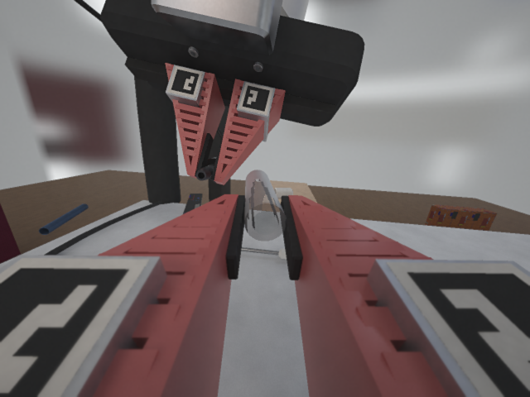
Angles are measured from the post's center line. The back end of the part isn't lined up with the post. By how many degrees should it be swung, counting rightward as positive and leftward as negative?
-4°
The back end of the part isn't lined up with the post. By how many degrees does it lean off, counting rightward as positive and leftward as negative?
+4°
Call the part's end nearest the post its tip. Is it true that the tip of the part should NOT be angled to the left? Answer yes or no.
yes
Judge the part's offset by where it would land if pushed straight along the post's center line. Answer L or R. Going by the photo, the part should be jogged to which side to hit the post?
L
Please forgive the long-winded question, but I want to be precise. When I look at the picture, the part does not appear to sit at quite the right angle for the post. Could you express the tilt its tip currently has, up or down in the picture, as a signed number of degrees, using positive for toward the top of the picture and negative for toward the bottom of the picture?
+4°
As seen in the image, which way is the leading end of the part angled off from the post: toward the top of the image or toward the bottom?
top
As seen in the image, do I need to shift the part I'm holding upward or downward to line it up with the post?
upward
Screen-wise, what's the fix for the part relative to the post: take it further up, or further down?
Take it further up on the screen.
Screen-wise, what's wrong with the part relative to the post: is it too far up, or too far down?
It's too far down on the screen.
